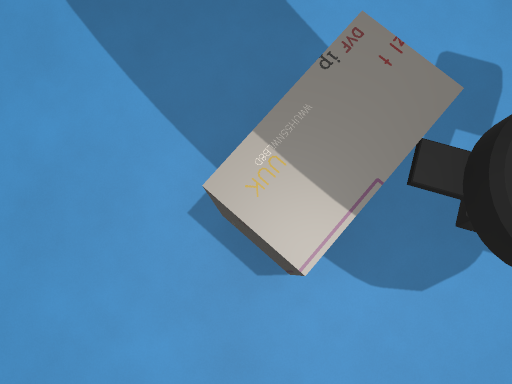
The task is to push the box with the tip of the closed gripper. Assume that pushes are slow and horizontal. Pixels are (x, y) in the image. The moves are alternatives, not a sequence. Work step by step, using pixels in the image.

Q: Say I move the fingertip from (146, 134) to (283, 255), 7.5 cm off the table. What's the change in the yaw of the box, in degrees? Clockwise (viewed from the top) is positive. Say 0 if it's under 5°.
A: Center of mass: (319, 164)
Looking along the push, its line passes 4.7 cm right of the center of mass.
Pushing on the right turns it counterclockwise.
Answer: -43

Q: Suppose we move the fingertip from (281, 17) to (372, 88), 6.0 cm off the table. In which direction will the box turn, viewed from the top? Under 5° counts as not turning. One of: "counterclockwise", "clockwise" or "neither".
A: Center of mass: (319, 164)
Looking along the push, its line passes 4.0 cm left of the center of mass.
Pushing on the left turns it clockwise.
Answer: clockwise
